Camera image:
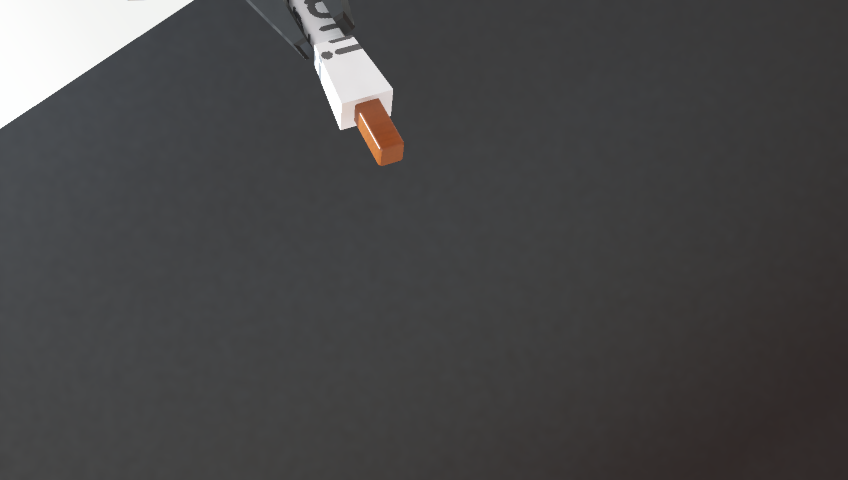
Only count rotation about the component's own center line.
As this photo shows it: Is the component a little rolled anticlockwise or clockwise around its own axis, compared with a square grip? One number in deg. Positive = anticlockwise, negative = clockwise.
-27

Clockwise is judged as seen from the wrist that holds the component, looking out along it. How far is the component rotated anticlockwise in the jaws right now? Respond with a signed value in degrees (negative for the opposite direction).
27

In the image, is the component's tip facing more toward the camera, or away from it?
Toward

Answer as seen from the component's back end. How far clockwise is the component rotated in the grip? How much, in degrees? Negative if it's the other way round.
-27

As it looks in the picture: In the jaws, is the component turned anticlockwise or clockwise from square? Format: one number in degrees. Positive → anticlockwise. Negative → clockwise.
-27
